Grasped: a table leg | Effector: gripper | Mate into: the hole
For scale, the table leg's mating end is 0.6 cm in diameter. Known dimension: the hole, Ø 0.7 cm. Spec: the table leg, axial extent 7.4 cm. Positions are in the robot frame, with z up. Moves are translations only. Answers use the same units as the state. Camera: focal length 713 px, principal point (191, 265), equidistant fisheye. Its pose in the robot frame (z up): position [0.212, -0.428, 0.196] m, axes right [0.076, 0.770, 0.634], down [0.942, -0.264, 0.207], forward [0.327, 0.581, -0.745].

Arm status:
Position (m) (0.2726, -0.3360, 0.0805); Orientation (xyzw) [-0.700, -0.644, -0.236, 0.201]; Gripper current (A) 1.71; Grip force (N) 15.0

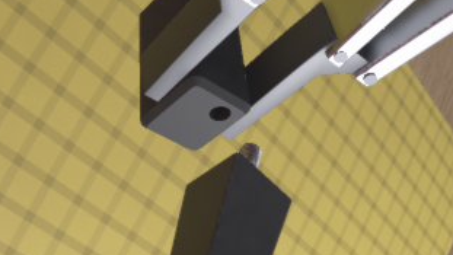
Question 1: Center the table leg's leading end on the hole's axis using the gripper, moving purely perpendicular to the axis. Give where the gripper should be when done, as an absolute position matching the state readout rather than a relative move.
(0.2847, -0.3343, 0.0681)

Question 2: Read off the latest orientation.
[-0.700, -0.644, -0.236, 0.201]

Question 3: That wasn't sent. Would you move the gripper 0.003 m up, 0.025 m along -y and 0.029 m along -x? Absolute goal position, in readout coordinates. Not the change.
(0.2436, -0.3610, 0.0835)
